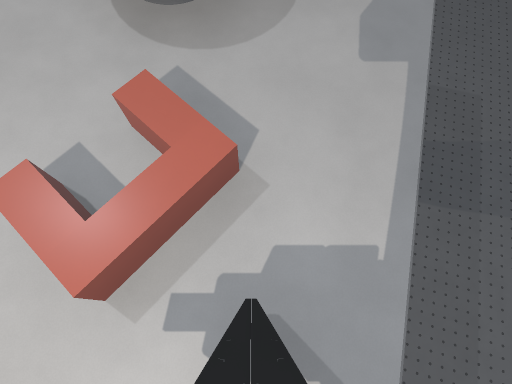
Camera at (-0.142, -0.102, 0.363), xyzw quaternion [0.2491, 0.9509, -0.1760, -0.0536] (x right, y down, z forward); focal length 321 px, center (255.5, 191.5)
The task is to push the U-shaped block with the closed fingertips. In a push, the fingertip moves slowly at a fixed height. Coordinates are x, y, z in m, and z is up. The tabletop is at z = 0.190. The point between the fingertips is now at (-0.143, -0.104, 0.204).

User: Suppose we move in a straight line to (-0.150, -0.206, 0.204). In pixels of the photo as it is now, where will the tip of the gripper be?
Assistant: (175, 136)

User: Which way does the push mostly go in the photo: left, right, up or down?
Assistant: up

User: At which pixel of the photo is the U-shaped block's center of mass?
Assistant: (133, 187)

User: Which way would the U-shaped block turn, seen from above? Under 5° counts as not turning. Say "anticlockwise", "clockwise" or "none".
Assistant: anticlockwise

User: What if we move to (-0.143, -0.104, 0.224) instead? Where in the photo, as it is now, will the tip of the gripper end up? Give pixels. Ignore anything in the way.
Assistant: (251, 309)
